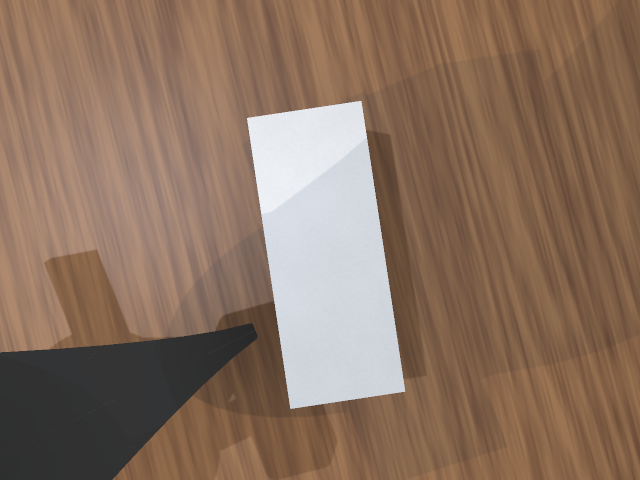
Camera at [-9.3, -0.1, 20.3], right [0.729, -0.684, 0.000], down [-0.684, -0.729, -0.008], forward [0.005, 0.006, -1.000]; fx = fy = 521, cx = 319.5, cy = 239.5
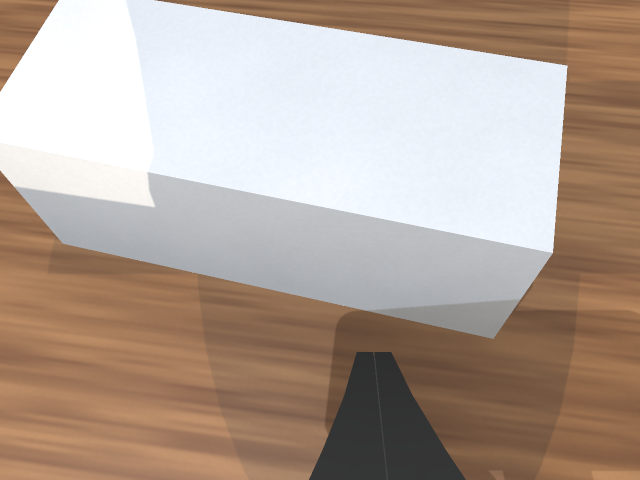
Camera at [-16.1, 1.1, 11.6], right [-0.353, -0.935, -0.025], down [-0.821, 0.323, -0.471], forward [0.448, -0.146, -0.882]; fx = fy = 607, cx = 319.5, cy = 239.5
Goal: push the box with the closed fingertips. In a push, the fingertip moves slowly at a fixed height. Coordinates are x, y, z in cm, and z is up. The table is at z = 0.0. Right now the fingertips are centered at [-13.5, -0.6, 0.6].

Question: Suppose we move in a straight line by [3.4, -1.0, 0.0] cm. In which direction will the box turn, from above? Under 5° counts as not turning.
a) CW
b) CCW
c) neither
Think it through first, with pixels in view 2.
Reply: The push goes from [372, 374] to [352, 208].
In view 2, it goes mostly up.
The center of mass is at [284, 165]. Projected to the push's height, it's at [288, 200].
The push's line passes right of the center of mass.
Pushing up, right of the center of mass, turns it counterclockwise.
Answer: b

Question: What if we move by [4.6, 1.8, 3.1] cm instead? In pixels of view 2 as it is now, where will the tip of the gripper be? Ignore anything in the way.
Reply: [176, 109]
